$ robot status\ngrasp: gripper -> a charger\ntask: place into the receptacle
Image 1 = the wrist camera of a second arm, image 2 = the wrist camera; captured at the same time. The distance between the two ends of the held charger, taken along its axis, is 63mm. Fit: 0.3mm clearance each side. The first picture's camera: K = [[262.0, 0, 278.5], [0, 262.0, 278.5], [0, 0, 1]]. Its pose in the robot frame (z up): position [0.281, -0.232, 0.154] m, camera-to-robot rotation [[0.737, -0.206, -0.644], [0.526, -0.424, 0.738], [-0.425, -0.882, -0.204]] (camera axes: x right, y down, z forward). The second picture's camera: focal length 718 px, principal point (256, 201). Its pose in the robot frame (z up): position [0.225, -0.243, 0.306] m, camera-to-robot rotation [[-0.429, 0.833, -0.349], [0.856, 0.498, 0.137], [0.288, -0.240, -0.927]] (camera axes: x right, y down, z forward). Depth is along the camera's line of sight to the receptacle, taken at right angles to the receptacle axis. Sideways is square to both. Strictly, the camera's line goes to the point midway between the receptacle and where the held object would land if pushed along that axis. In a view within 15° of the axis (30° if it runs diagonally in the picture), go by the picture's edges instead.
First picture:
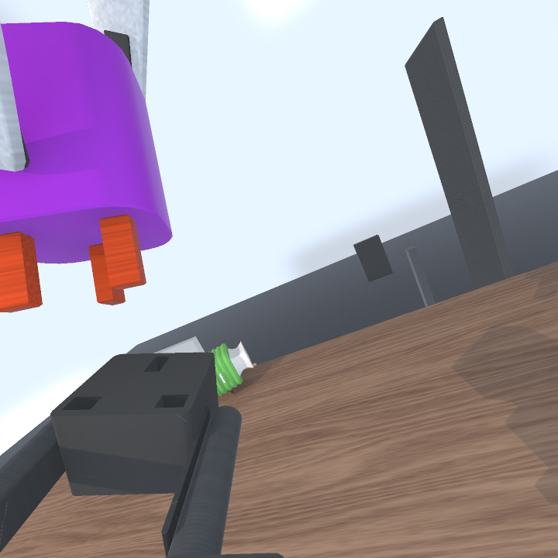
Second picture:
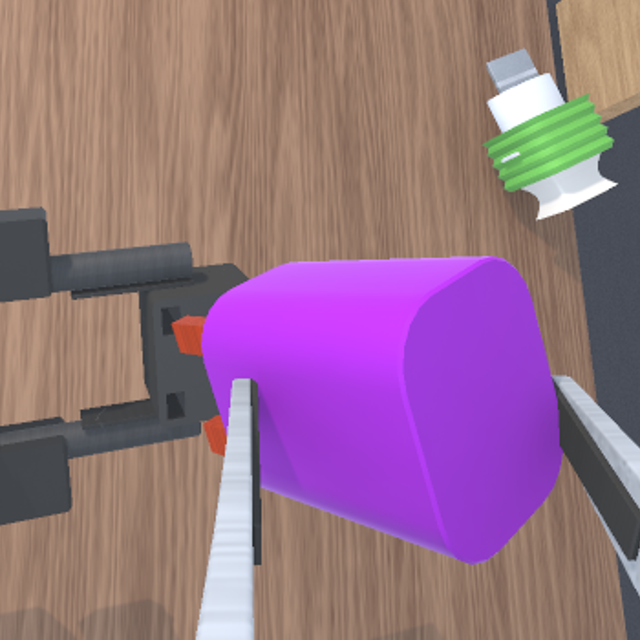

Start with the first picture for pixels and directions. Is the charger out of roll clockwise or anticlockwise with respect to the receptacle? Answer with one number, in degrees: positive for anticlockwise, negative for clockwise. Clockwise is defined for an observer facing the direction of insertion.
11
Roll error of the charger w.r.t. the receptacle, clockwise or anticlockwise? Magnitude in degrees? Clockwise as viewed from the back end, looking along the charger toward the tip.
11 degrees anticlockwise
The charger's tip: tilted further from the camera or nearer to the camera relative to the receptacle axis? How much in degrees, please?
25 degrees nearer
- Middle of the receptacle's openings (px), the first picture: (146, 378)
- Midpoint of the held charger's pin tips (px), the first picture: (98, 301)
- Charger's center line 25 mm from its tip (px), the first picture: (84, 210)
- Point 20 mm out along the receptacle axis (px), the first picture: (135, 311)
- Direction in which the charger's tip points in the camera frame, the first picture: [0.24, 0.96, -0.13]
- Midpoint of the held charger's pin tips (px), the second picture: (233, 363)
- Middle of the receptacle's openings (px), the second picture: (211, 357)
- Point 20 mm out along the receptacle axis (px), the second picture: (234, 392)
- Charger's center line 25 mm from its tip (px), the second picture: (312, 376)
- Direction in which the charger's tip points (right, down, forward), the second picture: [-0.61, 0.09, 0.79]
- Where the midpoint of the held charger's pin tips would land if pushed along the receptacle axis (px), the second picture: (206, 326)
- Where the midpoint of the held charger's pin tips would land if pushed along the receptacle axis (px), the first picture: (114, 381)
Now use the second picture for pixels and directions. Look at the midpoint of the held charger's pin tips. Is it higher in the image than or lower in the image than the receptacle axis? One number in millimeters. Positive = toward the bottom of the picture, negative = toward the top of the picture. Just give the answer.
-8
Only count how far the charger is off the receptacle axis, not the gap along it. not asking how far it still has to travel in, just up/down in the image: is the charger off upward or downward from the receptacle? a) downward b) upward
b
